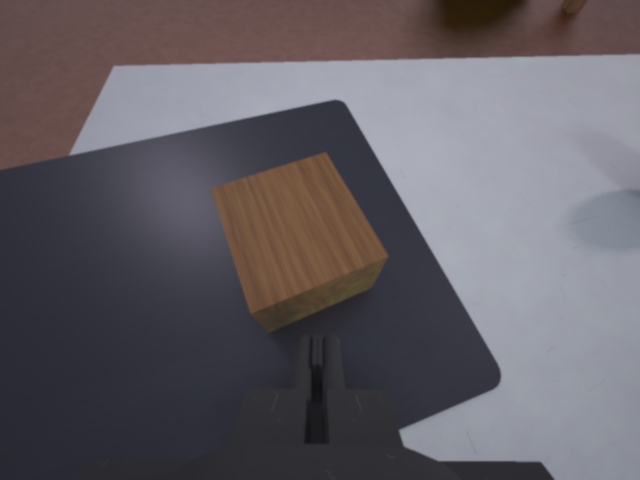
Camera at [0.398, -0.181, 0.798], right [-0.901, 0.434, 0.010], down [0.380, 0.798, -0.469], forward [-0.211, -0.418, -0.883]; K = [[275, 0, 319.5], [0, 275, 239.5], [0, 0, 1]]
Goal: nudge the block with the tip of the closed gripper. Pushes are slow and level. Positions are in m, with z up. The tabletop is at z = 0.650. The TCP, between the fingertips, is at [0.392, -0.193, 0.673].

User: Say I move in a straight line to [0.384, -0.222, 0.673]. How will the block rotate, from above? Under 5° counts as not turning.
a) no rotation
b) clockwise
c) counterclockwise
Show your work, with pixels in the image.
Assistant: The push goes from [317, 349] to [306, 282].
In the image, it goes mostly up.
The center of mass is at [297, 241].
The push's line passes through the center of mass.
Pushing up, through the center of mass, slides it with almost no turn.
Answer: a
